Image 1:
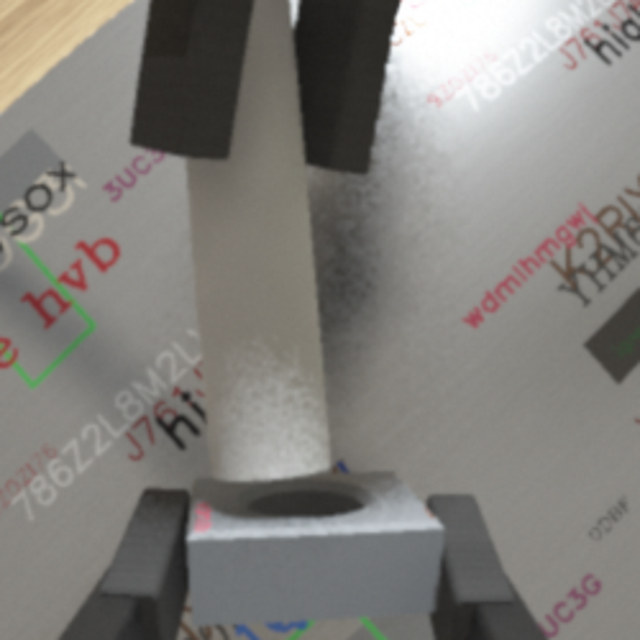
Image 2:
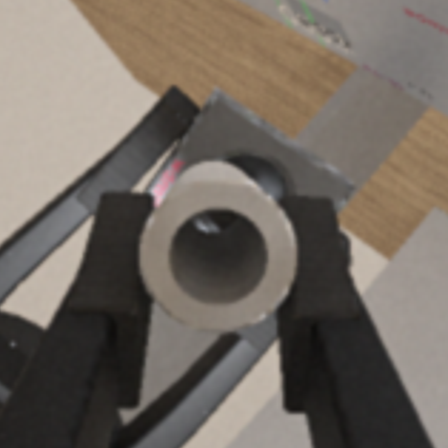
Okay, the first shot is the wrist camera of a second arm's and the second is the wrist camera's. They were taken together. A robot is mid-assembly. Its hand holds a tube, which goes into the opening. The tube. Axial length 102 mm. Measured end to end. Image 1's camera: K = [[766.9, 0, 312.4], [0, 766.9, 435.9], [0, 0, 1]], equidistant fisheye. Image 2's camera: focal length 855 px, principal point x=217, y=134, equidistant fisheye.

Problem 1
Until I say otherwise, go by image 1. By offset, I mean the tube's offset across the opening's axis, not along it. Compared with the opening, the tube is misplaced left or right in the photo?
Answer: Left
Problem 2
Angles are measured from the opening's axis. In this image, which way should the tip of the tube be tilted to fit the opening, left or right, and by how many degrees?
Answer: Left, 5 degrees
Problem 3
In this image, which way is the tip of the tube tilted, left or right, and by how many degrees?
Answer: Right, 5 degrees
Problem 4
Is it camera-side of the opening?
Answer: Yes.
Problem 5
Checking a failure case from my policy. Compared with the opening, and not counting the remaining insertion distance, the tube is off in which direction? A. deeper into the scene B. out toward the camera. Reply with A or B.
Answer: B
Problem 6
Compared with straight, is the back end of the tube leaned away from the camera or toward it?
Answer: Away from the camera
